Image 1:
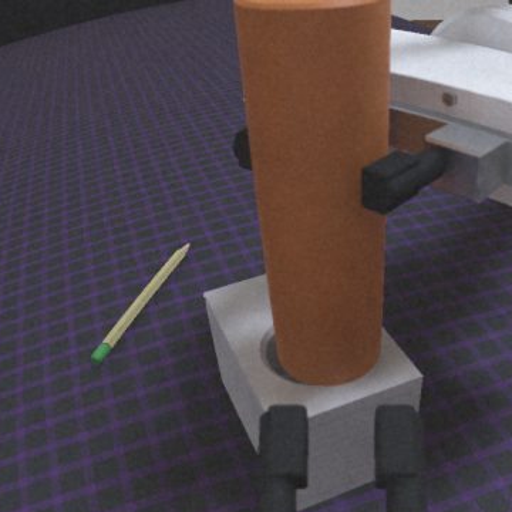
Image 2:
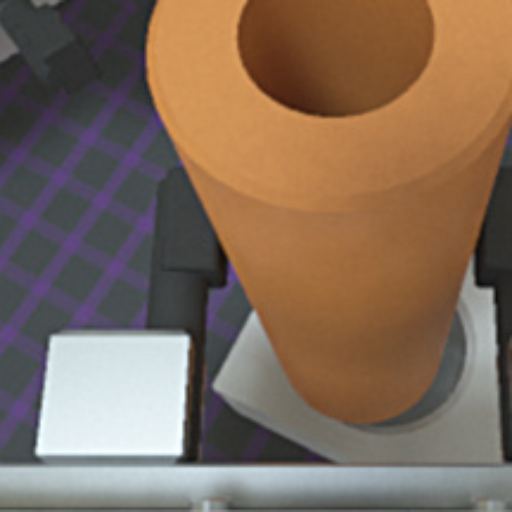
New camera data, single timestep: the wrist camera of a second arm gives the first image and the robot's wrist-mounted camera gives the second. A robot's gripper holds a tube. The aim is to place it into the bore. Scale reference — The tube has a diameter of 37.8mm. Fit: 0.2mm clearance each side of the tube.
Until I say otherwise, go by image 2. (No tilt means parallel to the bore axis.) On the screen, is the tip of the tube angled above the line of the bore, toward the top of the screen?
No
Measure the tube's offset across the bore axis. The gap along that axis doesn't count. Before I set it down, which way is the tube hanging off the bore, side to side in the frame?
Left
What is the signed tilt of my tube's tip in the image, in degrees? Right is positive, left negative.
1.7°
